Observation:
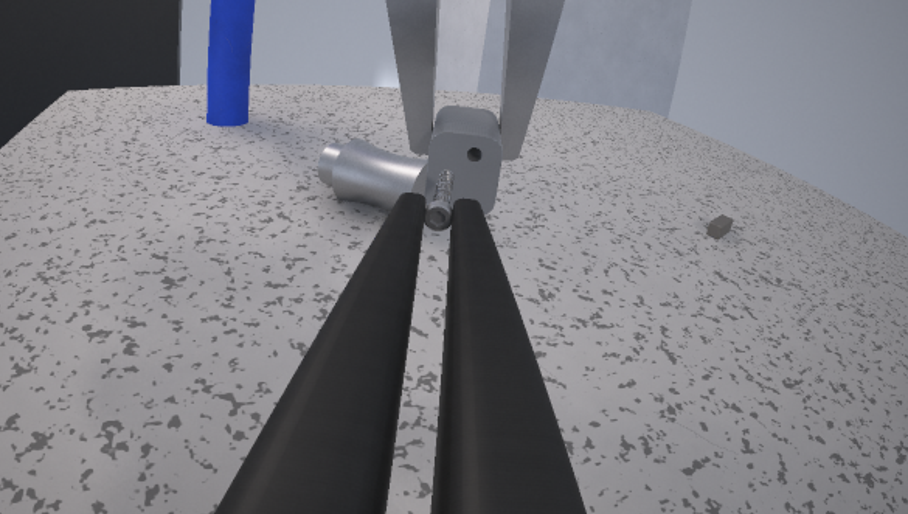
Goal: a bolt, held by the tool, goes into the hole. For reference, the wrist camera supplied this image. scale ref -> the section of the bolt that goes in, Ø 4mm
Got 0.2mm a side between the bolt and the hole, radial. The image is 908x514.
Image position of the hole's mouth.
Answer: (474, 154)
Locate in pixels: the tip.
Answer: (446, 176)
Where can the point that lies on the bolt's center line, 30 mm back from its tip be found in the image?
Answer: (438, 214)
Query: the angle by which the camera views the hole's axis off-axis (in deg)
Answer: 20 degrees
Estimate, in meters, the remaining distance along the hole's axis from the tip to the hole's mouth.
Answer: 0.0106 m
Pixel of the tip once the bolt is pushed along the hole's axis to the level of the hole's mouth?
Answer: (448, 162)
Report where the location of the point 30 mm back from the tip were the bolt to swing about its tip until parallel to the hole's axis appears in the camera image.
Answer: (440, 228)
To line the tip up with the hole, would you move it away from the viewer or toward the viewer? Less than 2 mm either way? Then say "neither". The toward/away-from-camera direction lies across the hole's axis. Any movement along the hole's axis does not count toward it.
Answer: toward
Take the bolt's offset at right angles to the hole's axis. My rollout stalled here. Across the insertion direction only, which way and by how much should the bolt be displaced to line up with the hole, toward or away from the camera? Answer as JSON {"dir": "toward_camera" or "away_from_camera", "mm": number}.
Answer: {"dir": "toward_camera", "mm": 2.9}
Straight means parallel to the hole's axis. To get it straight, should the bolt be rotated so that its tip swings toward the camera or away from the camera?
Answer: Toward the camera
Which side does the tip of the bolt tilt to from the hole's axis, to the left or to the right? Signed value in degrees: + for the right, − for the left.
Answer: 1
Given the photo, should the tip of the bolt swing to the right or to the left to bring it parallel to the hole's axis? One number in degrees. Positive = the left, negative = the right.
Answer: 1
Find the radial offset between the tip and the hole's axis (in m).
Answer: 0.0078 m
